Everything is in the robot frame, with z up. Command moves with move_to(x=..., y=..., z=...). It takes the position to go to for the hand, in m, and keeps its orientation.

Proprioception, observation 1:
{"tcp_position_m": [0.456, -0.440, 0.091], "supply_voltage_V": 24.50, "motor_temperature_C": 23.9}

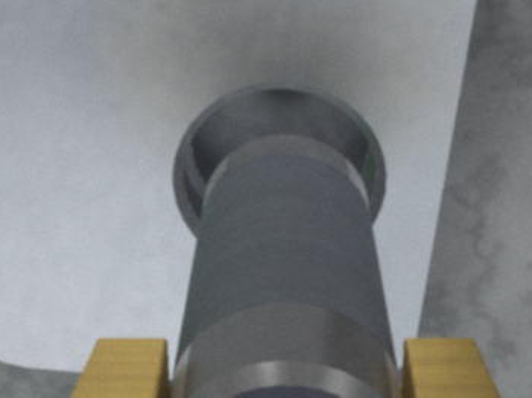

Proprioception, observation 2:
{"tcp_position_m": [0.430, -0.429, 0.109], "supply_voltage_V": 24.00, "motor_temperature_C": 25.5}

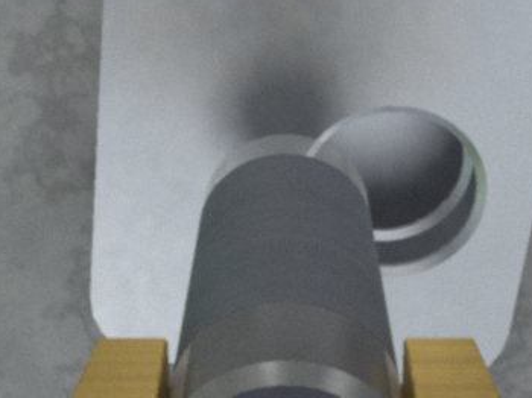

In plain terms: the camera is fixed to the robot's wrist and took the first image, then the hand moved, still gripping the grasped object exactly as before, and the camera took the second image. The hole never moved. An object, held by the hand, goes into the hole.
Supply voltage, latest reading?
24.00 V
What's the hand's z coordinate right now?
0.109 m
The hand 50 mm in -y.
move_to(x=0.430, y=-0.479, z=0.109)
